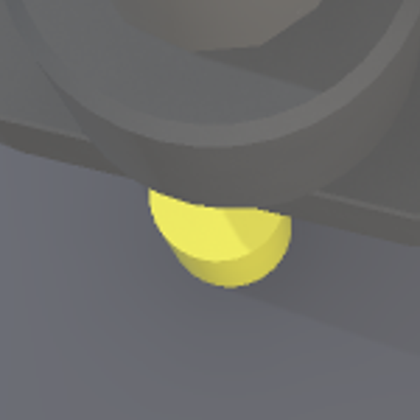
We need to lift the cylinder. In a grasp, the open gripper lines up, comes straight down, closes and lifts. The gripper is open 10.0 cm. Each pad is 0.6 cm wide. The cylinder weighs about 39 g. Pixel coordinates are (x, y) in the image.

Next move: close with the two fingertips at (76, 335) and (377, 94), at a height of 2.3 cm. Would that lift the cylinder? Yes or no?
Yes
